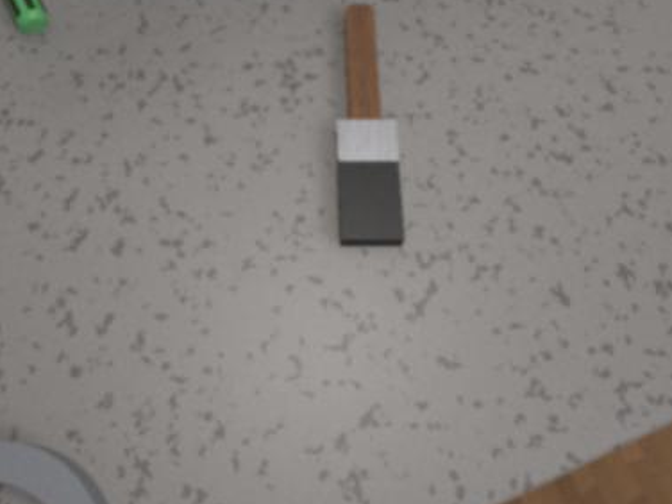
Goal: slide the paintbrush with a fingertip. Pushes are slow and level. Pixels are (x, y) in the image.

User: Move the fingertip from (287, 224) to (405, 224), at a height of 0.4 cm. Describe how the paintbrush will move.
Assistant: It slides, and turns counterclockwise by about 25° (seen from above).
